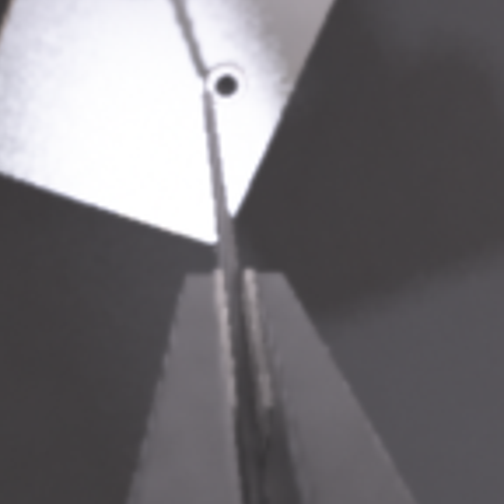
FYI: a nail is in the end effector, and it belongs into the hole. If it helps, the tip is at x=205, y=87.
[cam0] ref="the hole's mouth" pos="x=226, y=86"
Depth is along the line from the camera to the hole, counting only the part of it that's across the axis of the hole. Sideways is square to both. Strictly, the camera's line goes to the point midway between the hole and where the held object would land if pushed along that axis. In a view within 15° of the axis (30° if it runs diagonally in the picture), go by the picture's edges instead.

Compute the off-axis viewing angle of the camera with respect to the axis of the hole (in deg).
20
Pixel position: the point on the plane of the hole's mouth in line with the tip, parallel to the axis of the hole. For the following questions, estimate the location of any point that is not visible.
x=205, y=86
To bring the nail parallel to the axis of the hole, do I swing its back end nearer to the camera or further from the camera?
Nearer
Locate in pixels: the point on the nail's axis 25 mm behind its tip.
x=216, y=173
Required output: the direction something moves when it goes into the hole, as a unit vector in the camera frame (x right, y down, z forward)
[-0.07, -0.37, 0.93]
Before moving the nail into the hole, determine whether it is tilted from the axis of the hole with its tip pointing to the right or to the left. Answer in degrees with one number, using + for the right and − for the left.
7
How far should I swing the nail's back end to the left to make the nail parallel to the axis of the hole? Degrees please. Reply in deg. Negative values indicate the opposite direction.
-7
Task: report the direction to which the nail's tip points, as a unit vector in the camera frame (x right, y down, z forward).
[0.00, -0.48, 0.88]
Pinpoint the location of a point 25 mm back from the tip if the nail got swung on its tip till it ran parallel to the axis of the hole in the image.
x=232, y=152
